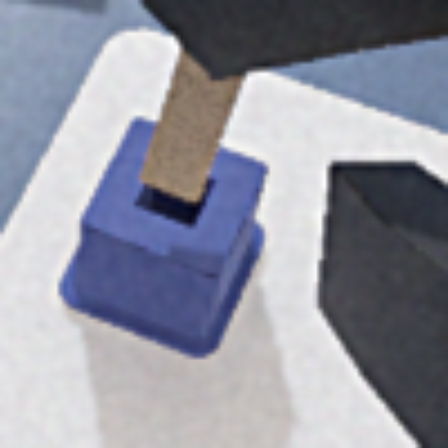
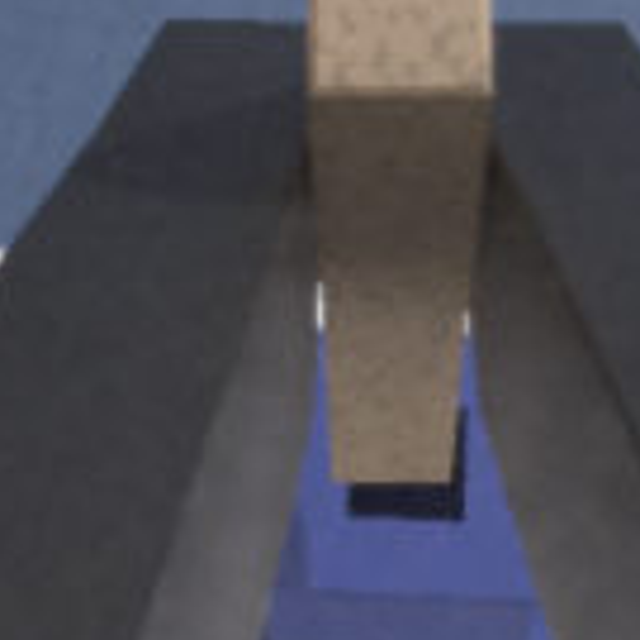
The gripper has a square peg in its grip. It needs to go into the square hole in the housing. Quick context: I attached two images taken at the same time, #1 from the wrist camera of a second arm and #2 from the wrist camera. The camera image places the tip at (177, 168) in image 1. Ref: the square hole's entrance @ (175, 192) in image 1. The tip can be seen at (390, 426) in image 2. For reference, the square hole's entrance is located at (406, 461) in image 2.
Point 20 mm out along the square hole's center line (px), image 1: (192, 99)
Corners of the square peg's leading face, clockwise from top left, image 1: (158, 134), (216, 156), (196, 204), (137, 181)
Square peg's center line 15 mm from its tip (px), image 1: (201, 100)
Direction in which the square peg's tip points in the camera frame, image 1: [-0.06, 0.48, 0.88]
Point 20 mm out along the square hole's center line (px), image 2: (410, 355)
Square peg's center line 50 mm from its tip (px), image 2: (396, 171)
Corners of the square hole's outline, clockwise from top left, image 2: (350, 402), (468, 408), (464, 522), (343, 516)
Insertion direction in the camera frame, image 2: [-0.01, 0.41, 0.91]
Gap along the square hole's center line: 0.007 m
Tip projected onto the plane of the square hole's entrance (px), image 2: (390, 460)
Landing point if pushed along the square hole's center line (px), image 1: (171, 199)
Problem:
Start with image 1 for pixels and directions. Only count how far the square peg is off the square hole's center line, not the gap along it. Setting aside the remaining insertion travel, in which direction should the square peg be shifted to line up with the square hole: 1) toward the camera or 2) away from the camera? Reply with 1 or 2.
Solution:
2
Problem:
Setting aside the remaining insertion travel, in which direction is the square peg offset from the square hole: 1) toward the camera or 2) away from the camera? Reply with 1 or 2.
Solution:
1
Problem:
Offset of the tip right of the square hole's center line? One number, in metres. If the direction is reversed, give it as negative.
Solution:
0.000
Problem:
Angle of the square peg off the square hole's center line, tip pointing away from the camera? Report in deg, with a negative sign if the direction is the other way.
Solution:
1
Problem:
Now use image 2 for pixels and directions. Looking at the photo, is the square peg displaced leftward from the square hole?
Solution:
Yes
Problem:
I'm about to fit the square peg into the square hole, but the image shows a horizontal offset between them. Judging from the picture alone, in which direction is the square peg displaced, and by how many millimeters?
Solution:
Left, 1 mm.
